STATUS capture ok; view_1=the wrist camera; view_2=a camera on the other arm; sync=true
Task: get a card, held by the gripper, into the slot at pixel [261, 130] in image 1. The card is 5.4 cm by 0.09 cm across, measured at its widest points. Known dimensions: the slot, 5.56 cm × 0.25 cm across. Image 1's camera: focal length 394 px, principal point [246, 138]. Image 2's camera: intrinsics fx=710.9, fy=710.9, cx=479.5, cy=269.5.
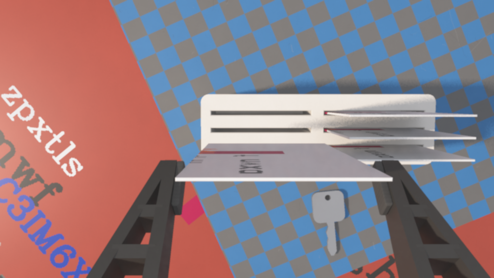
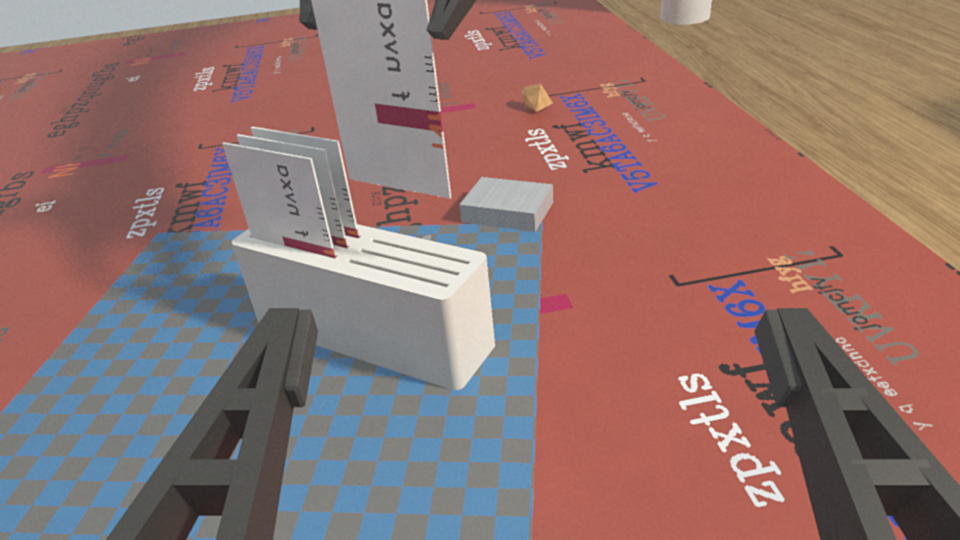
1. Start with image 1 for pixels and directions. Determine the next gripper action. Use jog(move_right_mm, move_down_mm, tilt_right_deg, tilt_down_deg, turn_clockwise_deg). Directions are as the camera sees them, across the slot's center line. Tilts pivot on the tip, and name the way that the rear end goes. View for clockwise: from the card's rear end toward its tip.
jog(-1.3, -4.2, 0, 0, 0)
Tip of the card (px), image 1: [266, 144]
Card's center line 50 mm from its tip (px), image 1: [274, 159]
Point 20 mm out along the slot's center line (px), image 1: [262, 132]
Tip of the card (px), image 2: [398, 188]
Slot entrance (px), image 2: [407, 261]
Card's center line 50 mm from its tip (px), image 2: [379, 78]
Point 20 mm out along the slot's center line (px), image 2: [401, 224]
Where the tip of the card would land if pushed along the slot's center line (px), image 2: [410, 256]
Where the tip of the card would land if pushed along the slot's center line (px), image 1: [263, 137]
